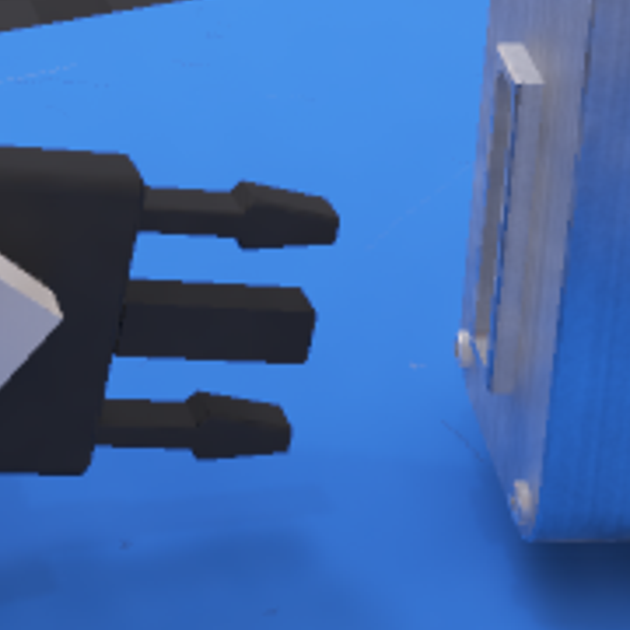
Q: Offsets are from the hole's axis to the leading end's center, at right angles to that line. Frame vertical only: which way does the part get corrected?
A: Toward the top

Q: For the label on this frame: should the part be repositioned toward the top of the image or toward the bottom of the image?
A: Top

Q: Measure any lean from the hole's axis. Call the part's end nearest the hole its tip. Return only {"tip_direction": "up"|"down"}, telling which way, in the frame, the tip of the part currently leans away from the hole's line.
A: {"tip_direction": "down"}

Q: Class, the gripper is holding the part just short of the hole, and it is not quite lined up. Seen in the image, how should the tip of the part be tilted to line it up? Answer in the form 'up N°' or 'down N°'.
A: up 3°

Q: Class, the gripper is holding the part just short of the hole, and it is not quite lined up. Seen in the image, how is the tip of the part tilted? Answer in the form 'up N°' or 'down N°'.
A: down 3°

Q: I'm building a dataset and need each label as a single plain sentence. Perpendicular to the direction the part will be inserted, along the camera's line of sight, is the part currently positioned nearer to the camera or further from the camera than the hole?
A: It is positioned further from the camera.

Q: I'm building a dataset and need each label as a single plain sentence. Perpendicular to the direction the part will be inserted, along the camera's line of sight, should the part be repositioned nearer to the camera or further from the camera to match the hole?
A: It should be repositioned nearer to the camera.

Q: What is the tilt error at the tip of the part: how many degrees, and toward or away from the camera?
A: 12° away from the camera

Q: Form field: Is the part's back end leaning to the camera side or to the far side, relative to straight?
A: The back end leans 12° to the camera side.
